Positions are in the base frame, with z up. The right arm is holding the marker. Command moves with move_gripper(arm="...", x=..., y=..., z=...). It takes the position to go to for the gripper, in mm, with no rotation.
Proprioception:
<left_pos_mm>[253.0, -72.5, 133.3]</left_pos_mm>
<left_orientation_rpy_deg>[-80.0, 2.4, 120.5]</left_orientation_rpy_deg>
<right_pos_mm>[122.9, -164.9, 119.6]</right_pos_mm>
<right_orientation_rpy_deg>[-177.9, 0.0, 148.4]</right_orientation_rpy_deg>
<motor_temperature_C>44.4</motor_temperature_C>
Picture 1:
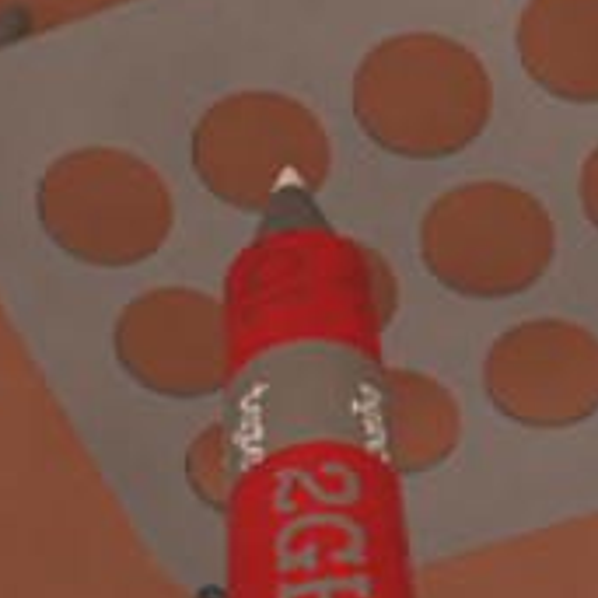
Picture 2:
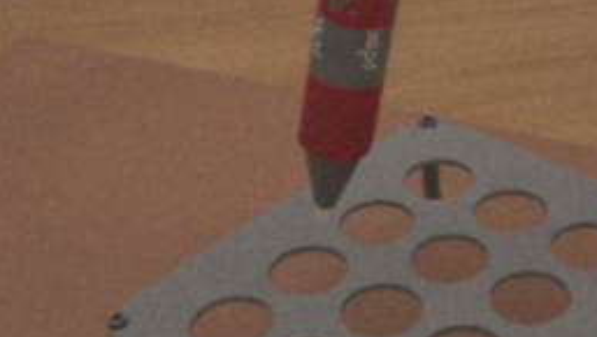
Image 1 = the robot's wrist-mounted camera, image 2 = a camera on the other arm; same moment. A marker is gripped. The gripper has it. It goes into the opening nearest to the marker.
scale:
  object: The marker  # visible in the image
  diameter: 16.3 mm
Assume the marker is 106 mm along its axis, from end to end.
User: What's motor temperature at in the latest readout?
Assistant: 44.4 C
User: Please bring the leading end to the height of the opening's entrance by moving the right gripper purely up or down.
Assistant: move_gripper(arm="right", x=122.9, y=-164.9, z=110.1)
